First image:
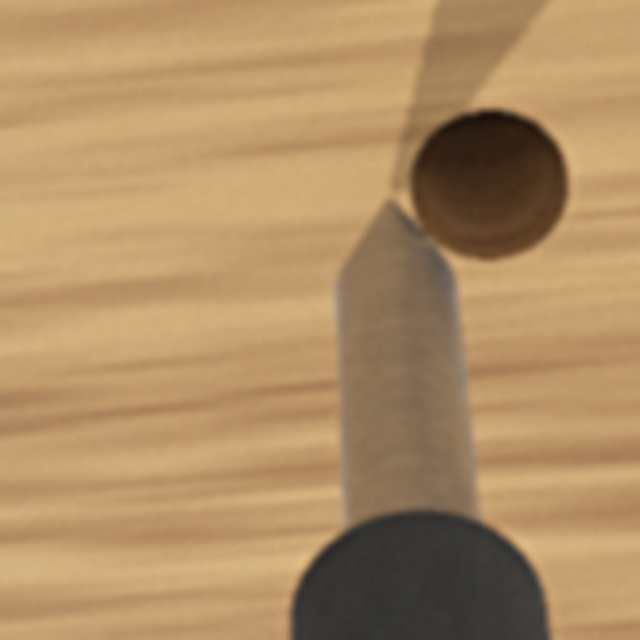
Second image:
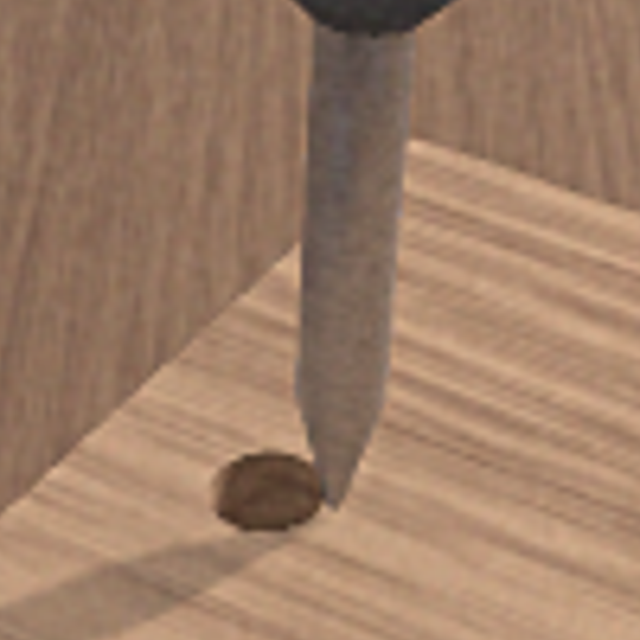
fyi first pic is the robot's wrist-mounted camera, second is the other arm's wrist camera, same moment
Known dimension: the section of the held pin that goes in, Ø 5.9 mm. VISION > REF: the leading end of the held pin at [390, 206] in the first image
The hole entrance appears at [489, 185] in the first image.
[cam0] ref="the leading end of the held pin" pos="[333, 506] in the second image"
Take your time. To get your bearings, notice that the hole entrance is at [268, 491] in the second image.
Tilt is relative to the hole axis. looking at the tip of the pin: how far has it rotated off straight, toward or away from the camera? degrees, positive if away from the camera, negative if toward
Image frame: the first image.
-8°
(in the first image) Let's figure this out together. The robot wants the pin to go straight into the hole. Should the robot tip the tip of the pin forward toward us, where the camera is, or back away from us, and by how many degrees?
Back away from us, 8 degrees.
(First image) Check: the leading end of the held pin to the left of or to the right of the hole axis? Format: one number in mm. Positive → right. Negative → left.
-5.0
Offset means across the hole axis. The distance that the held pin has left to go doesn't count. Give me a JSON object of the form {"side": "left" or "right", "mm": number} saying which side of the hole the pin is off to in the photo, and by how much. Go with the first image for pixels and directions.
{"side": "left", "mm": 5.0}
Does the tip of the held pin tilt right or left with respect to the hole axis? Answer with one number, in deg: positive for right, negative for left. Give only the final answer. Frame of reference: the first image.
+2
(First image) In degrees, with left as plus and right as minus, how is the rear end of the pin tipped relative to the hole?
+2°
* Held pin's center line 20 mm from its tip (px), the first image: [404, 411]
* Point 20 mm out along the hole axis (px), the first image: [518, 327]
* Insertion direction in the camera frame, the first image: [-0.03, -0.31, 0.95]
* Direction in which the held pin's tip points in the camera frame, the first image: [-0.03, -0.44, 0.90]
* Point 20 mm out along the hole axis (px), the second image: [246, 247]
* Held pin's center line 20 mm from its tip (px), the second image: [350, 241]
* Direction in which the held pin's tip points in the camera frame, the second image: [-0.11, 0.77, 0.63]
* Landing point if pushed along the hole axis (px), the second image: [333, 513]
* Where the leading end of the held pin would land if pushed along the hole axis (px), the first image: [390, 202]
